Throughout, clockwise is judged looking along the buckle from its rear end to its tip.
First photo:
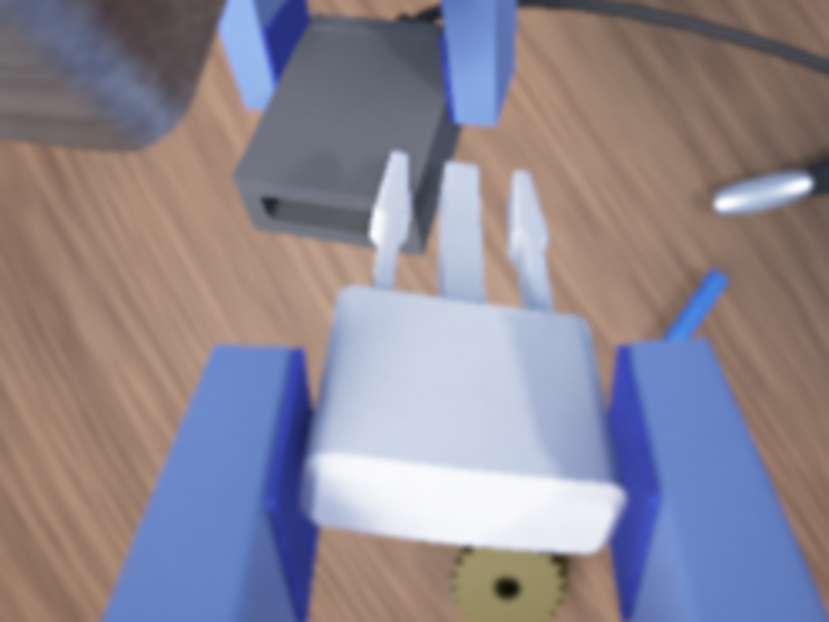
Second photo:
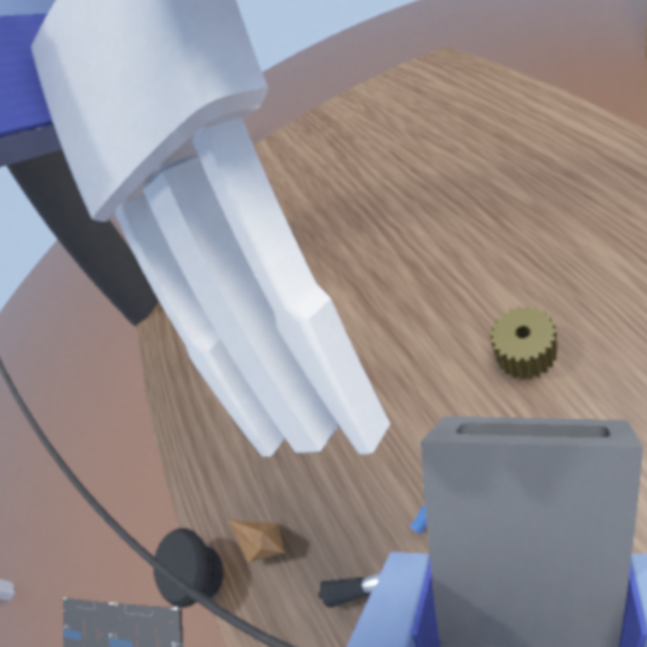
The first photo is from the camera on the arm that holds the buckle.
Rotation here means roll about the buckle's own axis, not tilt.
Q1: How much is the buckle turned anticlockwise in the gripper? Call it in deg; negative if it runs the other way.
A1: -10

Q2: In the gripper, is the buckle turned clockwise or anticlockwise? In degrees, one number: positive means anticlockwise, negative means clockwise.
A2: -10
